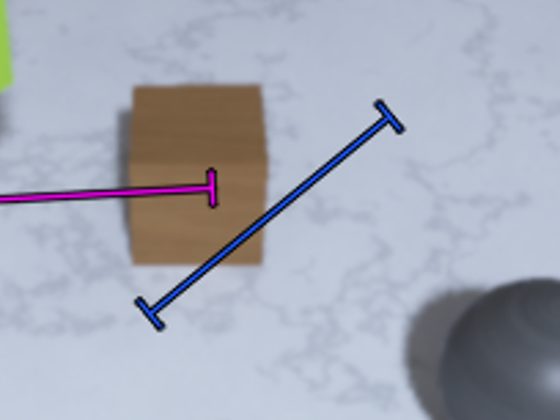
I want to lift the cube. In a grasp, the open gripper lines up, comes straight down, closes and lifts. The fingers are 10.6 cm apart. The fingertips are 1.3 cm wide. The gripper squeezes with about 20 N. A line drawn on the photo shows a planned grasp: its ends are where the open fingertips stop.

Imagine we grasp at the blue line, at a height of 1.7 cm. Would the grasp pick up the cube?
No.
